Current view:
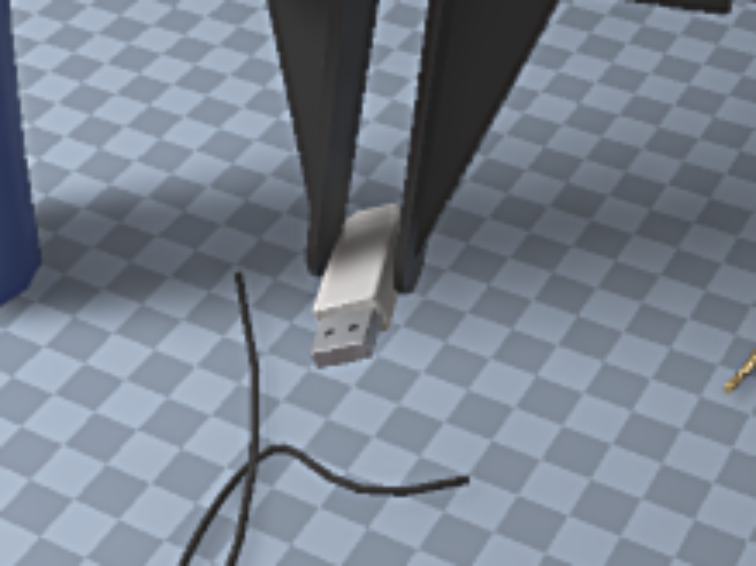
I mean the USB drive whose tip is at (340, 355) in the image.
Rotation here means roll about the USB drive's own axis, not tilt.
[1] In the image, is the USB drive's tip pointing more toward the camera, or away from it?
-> Toward
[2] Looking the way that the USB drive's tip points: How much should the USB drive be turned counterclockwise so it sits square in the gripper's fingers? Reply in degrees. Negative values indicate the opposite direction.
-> 22
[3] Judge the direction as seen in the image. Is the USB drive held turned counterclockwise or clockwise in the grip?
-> Counterclockwise
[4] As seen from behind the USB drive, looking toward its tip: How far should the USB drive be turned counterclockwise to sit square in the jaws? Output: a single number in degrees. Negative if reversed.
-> 22
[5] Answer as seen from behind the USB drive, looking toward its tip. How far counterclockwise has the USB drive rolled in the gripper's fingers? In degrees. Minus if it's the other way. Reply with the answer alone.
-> -22
